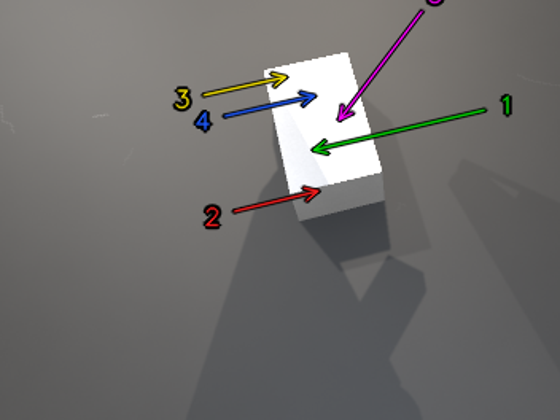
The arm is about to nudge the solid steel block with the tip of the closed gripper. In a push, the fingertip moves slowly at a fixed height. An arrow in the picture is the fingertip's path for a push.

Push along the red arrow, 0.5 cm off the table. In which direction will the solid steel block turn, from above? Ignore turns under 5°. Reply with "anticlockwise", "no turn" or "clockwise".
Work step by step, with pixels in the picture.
The push goes from [234, 211] to [317, 191].
In the picture, it goes mostly right.
The center of mass is at [323, 134]. Projected to the push's height, it's at [325, 142].
The push's line passes below the center of mass.
Pushing right, below the center of mass, turns it counterclockwise.
Answer: anticlockwise
